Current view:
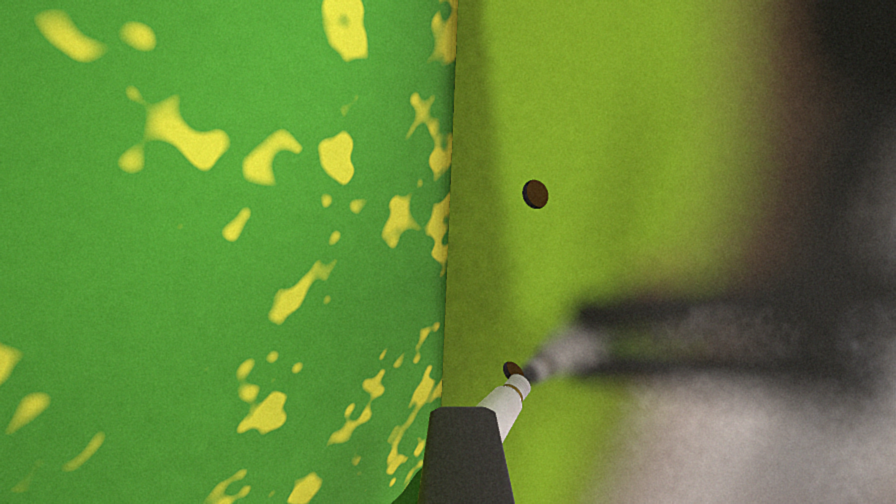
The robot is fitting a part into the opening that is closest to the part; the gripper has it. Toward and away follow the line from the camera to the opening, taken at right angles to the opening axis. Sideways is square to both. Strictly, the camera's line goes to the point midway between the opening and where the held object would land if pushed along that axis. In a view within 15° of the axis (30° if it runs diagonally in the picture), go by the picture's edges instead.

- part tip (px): (520, 383)
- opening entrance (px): (513, 372)
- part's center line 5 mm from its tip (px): (507, 399)
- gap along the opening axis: 1.8 mm
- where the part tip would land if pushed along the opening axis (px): (525, 379)
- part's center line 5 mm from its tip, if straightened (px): (506, 397)
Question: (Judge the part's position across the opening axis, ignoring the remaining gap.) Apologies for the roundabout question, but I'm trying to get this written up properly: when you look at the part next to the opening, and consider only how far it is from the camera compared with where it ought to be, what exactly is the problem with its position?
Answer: It's too close to the camera
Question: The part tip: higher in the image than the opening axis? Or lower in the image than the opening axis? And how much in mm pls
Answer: lower, 2.5 mm
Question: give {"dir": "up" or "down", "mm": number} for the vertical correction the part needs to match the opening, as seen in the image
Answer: {"dir": "up", "mm": 2.5}
